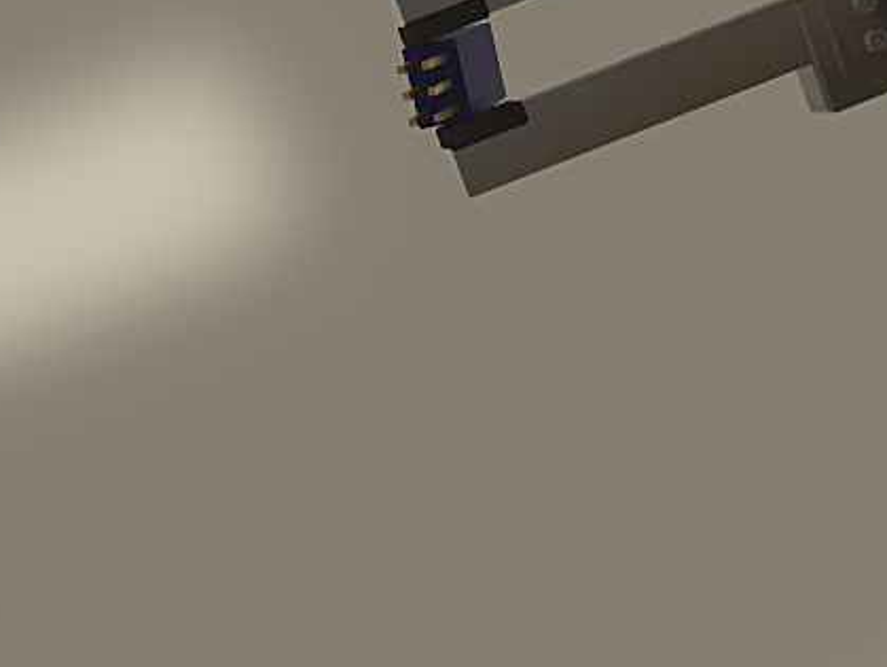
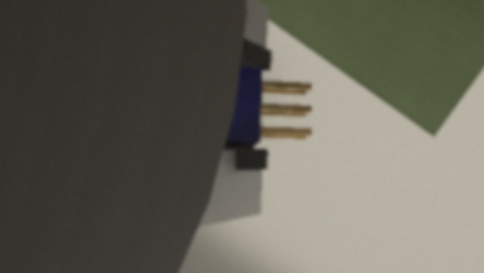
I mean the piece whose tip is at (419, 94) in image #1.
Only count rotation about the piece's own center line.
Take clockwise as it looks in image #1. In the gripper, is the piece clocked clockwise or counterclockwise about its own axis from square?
Clockwise
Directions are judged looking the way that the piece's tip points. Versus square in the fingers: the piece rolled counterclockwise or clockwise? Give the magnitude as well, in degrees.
8 degrees counterclockwise
